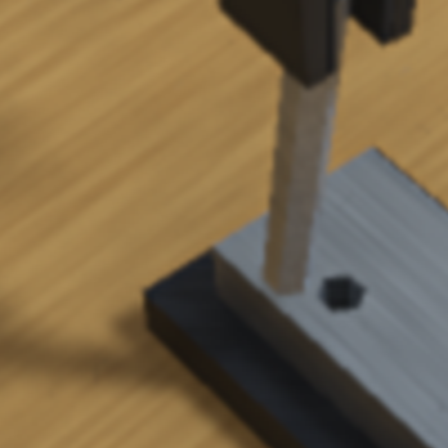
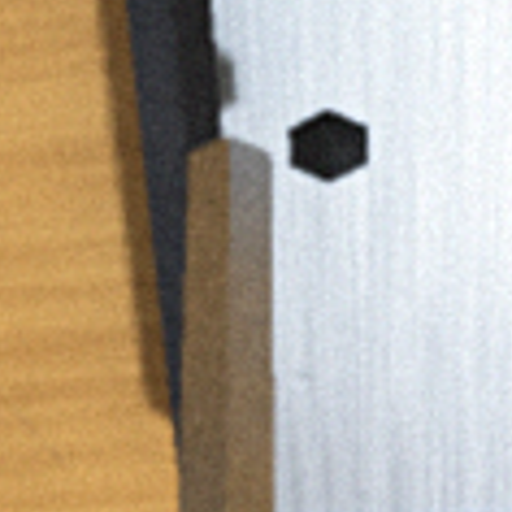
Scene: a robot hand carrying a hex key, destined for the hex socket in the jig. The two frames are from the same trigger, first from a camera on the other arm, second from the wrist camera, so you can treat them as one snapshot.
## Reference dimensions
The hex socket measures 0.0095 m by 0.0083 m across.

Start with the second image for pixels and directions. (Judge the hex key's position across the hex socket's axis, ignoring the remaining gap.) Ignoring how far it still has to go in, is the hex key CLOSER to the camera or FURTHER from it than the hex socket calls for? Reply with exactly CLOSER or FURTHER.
CLOSER
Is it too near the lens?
Yes
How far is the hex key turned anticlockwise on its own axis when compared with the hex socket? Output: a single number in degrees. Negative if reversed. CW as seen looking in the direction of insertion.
-2.2
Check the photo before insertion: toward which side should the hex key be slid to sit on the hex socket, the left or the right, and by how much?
The right, 10 mm
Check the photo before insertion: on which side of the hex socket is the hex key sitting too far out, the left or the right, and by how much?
The left, 10 mm
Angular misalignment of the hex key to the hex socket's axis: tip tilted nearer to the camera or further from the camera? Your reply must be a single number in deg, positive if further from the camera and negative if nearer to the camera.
-6.8
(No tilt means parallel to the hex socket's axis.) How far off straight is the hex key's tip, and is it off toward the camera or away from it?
6.8°, toward the camera
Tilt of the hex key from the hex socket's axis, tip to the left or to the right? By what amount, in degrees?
1.0 deg left
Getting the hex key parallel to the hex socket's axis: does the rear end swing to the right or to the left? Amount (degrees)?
1.0 deg left
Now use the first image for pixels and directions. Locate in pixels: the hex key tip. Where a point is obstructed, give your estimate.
[287, 278]
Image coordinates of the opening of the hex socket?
[341, 293]
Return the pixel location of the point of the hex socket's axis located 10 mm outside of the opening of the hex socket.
[341, 257]
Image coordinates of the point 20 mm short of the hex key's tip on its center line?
[295, 208]
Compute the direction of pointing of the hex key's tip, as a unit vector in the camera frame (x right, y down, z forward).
[-0.15, 0.46, 0.87]
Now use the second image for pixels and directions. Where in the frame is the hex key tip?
[231, 166]
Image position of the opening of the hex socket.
[328, 146]
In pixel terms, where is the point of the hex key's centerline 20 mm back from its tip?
[229, 318]
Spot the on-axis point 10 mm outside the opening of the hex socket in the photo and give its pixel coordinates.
[330, 206]
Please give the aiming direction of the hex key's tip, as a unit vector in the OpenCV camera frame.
[-0.02, -0.73, 0.68]
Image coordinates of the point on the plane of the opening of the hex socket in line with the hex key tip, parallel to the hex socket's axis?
[233, 119]
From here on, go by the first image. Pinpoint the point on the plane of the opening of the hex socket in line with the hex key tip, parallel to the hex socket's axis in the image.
[288, 307]
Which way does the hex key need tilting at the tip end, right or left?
Right
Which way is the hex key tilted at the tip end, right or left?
Left
